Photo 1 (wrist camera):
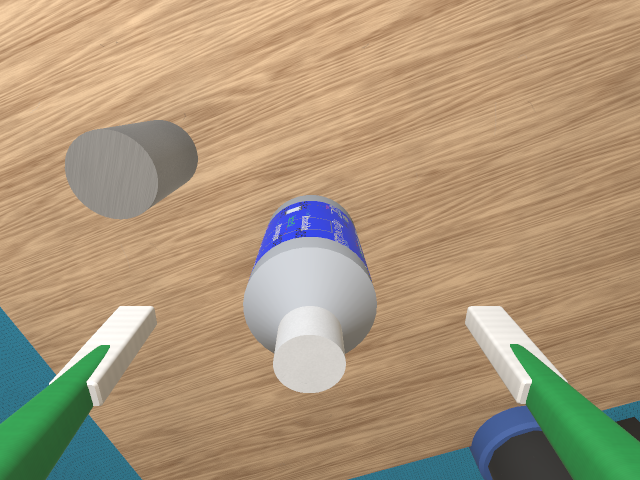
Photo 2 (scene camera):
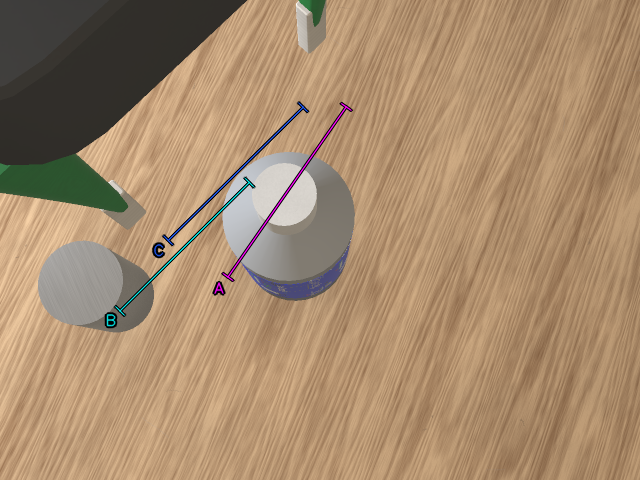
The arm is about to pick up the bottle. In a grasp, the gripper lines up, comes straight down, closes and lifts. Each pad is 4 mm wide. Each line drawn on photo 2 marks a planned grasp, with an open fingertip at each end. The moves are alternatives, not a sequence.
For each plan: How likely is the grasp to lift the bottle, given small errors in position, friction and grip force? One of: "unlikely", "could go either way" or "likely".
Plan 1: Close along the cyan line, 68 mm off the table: unlikely
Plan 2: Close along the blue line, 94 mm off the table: unlikely
